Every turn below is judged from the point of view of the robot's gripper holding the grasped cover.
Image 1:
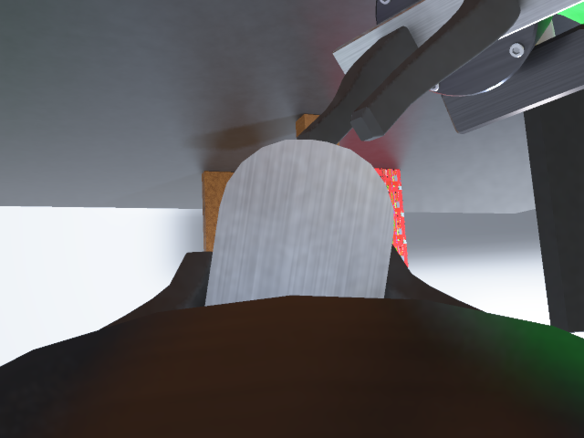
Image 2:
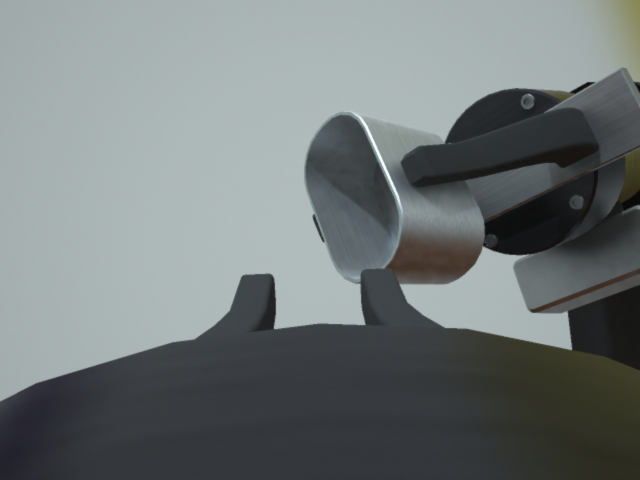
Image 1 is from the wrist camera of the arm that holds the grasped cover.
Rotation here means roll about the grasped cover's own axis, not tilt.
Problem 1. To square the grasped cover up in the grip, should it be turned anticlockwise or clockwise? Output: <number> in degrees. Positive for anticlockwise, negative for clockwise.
11
